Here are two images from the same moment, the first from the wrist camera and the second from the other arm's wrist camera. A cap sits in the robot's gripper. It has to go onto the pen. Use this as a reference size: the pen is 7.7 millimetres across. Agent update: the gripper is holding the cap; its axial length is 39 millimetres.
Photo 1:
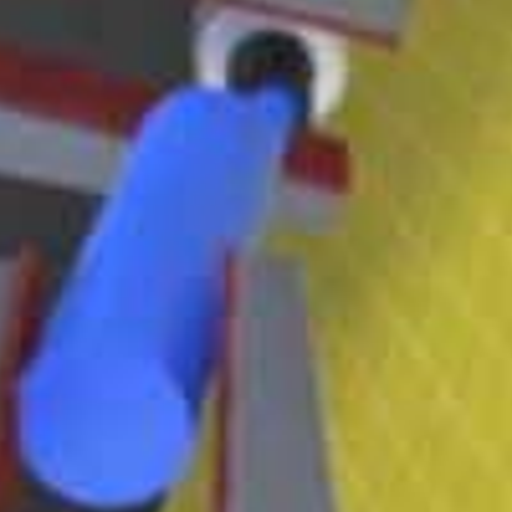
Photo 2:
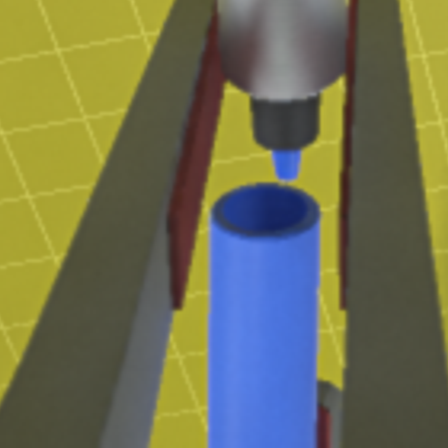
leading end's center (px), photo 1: (211, 151)
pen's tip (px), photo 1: (271, 139)
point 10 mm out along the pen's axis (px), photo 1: (271, 198)
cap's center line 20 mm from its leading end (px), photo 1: (161, 274)
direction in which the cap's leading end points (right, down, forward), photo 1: [0.13, -0.26, 0.96]
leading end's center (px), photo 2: (265, 209)
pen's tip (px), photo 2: (287, 174)
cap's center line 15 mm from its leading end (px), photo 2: (263, 343)
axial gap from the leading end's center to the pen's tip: 1.0 mm
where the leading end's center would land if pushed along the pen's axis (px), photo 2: (265, 201)
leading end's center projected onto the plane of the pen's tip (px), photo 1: (211, 146)
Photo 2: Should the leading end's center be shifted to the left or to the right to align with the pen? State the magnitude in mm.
2.3 mm right
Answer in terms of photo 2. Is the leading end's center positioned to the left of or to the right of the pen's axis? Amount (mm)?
2.3 mm left
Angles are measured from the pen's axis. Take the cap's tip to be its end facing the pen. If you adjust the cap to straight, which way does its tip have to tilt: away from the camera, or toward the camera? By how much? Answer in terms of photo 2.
Toward the camera, 8 degrees
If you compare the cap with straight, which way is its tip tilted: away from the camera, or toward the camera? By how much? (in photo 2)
Away from the camera, 8 degrees
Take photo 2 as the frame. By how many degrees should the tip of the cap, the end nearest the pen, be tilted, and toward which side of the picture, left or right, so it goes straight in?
2° to the left
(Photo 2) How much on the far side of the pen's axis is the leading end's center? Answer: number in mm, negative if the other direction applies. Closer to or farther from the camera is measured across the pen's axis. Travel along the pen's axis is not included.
-4.1
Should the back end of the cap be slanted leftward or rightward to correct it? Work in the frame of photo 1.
It should be slanted rightward.
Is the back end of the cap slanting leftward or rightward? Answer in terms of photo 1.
It slants leftward.
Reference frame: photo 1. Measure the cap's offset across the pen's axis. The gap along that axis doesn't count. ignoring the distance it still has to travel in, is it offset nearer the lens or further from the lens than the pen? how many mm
further from the lens, 0.7 mm
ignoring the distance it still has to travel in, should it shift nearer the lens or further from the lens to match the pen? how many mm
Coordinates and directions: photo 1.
nearer the lens, 0.7 mm
